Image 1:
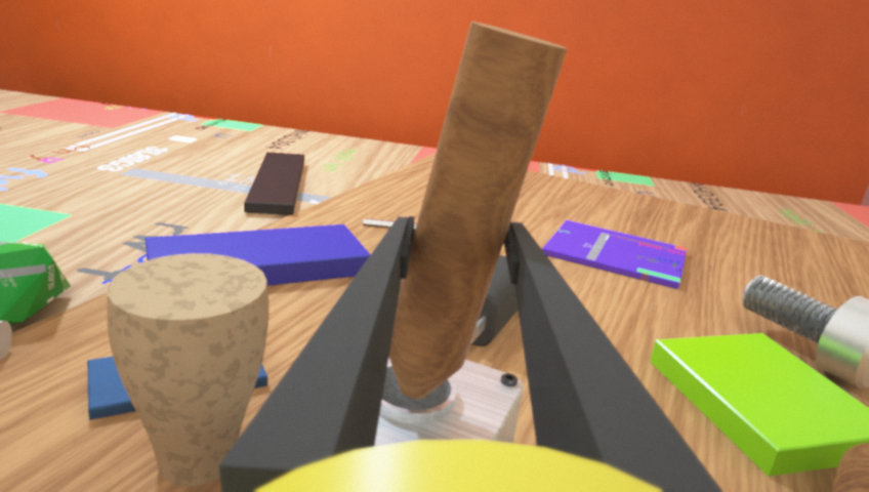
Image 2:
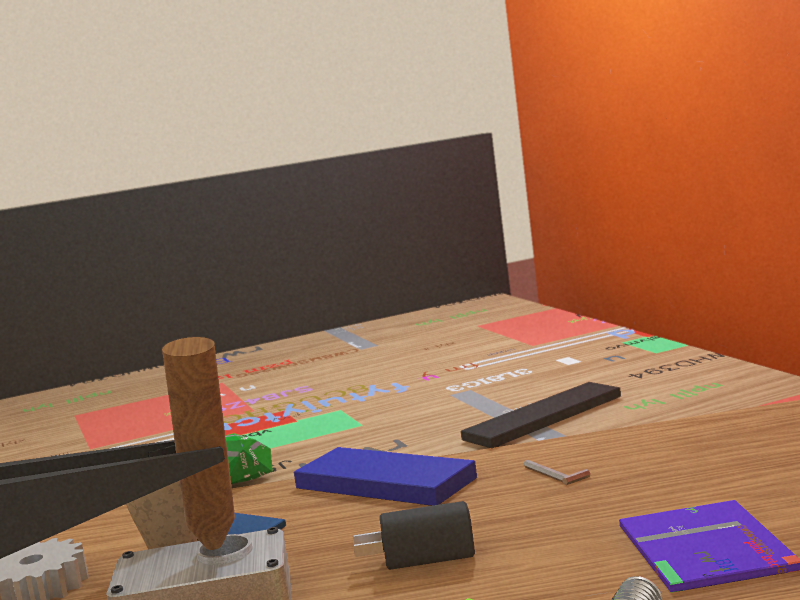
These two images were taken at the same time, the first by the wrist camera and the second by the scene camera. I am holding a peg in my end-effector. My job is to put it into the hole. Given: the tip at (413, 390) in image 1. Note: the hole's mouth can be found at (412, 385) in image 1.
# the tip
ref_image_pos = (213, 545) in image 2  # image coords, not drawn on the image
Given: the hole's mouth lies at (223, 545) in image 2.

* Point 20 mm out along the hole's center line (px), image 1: (418, 331)
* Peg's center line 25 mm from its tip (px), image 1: (433, 322)
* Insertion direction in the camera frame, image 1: [-0.10, 0.93, 0.37]
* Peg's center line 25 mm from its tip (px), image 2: (208, 502)
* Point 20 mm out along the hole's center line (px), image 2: (217, 509)
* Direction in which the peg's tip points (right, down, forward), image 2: [0.06, 0.94, 0.32]
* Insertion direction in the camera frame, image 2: [0.13, 0.97, 0.19]
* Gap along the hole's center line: 2.0 mm
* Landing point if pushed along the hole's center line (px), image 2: (214, 548)
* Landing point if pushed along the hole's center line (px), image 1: (412, 395)
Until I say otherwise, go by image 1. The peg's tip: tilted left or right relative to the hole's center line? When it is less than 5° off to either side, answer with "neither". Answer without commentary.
Left
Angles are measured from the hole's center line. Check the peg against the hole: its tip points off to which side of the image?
Left
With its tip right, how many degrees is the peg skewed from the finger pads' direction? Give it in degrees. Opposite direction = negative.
-13
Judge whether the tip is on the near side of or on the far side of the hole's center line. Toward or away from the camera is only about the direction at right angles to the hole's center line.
Near side
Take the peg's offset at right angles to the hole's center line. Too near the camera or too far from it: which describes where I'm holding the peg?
Too near the camera.
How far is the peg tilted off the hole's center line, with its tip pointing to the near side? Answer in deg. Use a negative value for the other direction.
0
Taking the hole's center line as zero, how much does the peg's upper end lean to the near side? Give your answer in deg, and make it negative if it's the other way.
0
